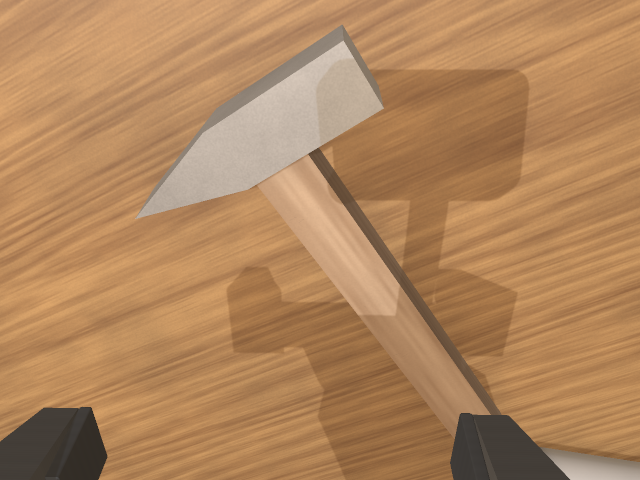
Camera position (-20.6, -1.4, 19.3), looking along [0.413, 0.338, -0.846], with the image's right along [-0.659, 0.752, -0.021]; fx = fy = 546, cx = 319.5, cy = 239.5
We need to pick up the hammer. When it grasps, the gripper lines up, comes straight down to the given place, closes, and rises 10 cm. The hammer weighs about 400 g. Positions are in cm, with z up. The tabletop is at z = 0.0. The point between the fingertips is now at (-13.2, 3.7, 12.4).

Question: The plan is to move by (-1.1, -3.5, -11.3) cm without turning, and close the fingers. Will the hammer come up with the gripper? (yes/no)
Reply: no

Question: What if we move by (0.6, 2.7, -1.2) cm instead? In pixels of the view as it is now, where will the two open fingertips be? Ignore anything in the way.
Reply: (209, 451) and (503, 456)

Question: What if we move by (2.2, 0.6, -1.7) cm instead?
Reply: (101, 429) and (386, 433)

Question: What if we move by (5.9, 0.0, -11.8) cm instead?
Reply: (132, 267) and (295, 269)

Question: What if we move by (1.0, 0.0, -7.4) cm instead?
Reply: (169, 253) and (386, 255)

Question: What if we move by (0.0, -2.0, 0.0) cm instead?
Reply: (3, 382) and (380, 388)

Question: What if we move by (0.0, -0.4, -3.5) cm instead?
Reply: (137, 306) and (416, 310)
